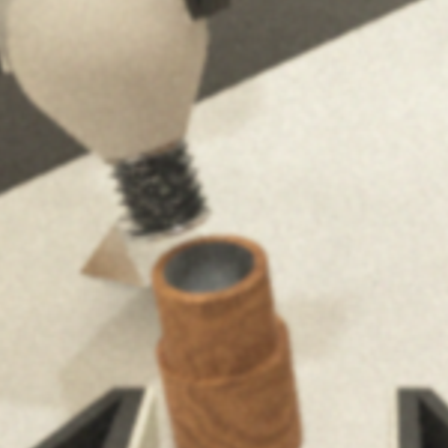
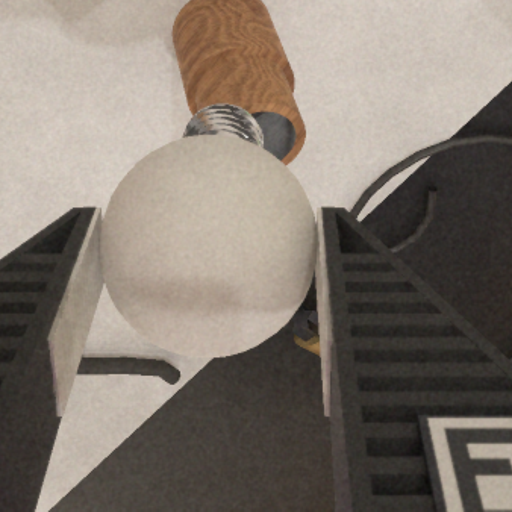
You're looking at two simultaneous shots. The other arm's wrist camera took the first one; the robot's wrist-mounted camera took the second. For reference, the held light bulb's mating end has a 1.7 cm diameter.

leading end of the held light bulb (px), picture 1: (171,228)
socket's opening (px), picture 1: (209,266)
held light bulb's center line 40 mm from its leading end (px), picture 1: (106,29)
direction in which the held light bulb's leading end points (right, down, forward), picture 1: [0.28, 0.94, 0.20]
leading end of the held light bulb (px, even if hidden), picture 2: (223,137)
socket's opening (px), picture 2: (257,141)
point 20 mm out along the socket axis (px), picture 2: (278,207)
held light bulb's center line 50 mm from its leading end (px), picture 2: (204,285)
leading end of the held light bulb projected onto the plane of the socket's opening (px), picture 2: (219,124)
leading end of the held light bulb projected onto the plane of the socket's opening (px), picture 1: (175,246)

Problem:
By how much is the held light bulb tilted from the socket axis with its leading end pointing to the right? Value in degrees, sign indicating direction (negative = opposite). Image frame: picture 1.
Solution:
8

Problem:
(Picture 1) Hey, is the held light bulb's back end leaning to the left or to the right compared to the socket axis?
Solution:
left

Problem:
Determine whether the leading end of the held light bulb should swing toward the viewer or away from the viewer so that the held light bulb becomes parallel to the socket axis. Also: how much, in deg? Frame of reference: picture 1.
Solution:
away, 19 deg

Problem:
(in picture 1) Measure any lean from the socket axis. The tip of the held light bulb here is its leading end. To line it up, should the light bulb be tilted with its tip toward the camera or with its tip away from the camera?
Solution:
Tilt it 19° with its tip away from the camera.

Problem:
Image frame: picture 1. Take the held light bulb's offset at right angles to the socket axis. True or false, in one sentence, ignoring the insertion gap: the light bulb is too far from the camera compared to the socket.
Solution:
True, it is too far from the camera.

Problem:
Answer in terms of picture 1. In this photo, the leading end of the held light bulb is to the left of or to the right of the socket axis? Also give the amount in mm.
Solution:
left, 5.7 mm

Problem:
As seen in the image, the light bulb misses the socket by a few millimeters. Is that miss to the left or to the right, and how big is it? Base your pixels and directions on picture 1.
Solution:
To the left, 5.7 mm

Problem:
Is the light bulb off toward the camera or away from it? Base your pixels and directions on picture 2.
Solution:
toward

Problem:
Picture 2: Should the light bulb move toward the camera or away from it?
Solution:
away
